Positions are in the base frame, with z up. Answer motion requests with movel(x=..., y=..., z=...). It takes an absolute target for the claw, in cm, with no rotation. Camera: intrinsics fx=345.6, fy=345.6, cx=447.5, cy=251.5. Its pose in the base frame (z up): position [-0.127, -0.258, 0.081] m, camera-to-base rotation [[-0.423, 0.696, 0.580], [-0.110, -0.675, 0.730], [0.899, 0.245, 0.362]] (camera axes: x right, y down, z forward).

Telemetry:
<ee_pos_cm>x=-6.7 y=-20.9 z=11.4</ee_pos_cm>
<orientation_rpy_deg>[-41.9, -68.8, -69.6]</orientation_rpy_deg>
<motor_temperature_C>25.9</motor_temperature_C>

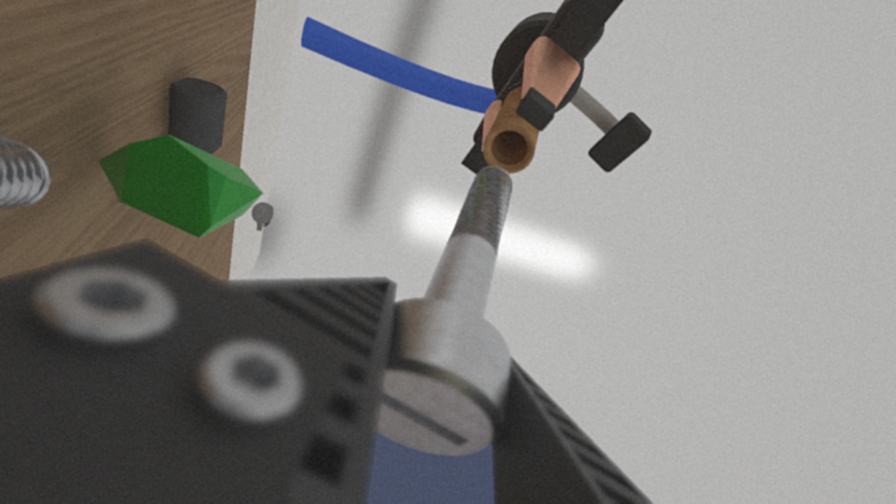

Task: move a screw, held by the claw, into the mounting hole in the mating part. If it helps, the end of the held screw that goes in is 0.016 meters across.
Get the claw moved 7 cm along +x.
movel(x=0.3, y=-20.9, z=11.4)
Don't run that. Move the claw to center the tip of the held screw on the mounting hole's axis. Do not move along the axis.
movel(x=-7.1, y=-21.0, z=11.4)
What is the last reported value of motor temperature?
25.9 C
